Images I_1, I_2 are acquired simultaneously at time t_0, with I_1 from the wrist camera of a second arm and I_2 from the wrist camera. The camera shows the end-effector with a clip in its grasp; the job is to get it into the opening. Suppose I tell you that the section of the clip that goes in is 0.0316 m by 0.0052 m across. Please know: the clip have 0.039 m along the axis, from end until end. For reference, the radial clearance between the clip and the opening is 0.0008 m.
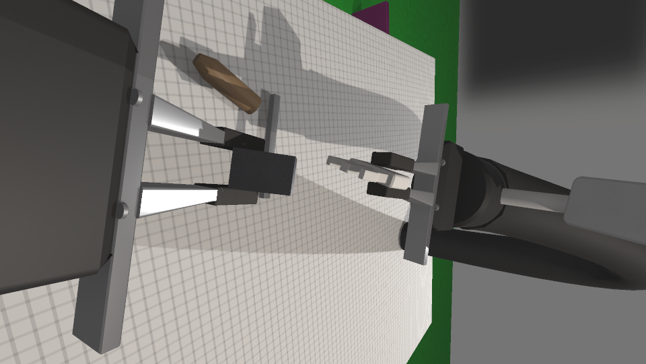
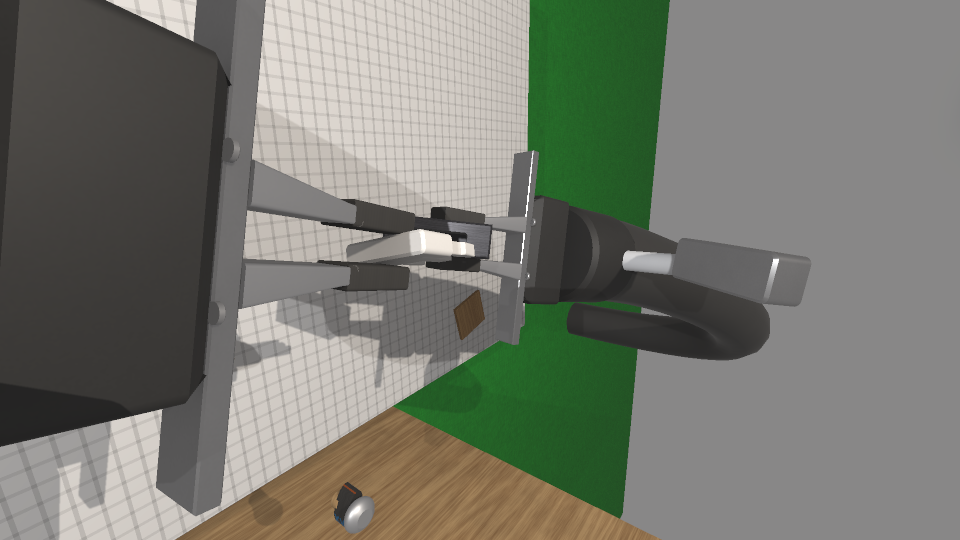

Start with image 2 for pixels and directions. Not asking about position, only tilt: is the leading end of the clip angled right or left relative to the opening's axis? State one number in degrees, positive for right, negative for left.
+31.7
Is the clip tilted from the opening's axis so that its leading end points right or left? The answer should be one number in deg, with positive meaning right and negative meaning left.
+31.7
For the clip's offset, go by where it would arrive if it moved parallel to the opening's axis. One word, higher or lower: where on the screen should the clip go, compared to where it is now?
higher
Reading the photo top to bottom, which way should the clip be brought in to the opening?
Toward the top
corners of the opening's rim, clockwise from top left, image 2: (400, 225), (467, 233), (466, 246), (398, 239)
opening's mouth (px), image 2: (433, 236)
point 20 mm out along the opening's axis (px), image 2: (430, 234)
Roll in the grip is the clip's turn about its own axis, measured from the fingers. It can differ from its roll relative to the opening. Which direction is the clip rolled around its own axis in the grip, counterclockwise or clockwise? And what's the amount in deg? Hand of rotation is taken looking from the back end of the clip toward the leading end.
counterclockwise, 13.2°
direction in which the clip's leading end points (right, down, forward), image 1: [-0.72, -0.10, -0.69]
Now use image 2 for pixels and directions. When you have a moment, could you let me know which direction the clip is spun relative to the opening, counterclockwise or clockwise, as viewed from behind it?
Counterclockwise
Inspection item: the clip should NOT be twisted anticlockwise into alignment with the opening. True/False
True
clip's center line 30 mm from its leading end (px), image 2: (399, 250)
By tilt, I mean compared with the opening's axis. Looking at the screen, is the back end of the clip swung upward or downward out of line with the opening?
upward
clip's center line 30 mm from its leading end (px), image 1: (377, 173)
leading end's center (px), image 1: (344, 166)
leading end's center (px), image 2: (445, 255)
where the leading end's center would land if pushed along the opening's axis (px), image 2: (447, 255)
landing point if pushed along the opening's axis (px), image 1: (293, 159)
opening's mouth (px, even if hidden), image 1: (289, 175)
